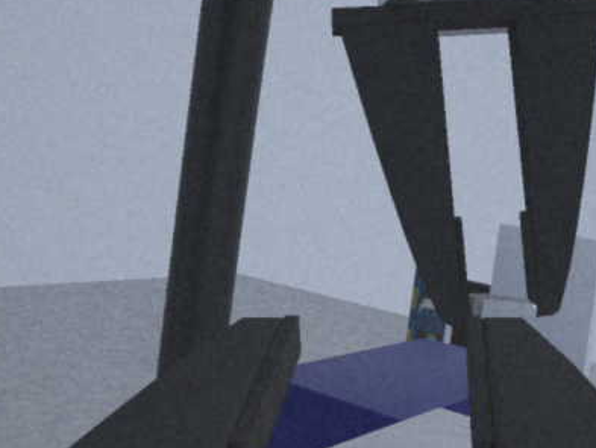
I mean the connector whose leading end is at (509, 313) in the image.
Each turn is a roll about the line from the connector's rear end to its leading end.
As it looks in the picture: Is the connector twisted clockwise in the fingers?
yes

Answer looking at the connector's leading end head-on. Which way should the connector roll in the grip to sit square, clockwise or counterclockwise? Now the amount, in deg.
12 degrees counterclockwise

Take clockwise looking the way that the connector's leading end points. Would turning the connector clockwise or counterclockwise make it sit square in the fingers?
clockwise
